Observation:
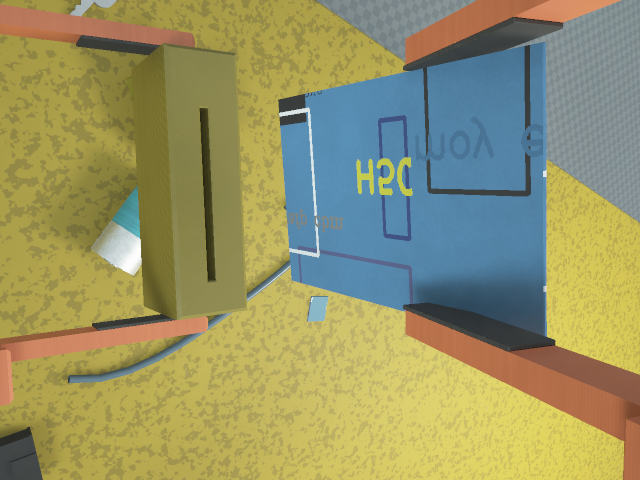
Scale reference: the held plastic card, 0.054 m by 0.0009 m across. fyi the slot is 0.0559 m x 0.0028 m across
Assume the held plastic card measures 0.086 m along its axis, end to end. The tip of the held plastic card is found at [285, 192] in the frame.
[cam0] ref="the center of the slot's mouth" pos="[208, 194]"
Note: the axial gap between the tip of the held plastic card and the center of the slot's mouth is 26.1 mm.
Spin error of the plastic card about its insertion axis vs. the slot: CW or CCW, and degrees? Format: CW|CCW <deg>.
CCW 5
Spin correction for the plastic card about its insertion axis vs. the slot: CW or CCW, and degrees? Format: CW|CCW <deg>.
CW 5
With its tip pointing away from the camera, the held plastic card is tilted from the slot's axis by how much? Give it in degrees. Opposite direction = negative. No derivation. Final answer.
-1
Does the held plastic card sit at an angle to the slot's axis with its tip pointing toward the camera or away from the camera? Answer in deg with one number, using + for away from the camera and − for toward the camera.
-1
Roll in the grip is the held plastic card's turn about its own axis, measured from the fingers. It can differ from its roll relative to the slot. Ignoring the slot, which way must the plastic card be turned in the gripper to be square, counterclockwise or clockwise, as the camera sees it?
It must be turned clockwise in the gripper.
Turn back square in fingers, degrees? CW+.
+5°
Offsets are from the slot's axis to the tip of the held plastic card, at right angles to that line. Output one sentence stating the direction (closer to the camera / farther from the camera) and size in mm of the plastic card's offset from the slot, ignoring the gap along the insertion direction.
The plastic card is 14 mm farther from the camera.
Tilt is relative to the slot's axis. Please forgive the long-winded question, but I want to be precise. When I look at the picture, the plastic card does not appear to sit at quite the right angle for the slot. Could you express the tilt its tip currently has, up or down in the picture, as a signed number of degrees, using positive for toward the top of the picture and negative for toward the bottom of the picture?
+4°
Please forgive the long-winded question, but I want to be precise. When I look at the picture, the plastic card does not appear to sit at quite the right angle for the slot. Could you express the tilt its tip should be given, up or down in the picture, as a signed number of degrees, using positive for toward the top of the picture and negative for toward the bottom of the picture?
-4°
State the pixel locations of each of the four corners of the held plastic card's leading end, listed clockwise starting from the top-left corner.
[278, 104], [280, 104], [293, 275], [290, 275]
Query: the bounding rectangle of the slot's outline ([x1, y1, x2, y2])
[200, 107, 216, 281]
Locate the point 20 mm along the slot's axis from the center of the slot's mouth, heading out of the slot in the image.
[234, 191]
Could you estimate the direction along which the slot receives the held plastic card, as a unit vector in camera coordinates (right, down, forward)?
[-0.56, -0.02, 0.83]
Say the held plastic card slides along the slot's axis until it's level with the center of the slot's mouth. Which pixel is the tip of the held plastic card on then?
[247, 195]
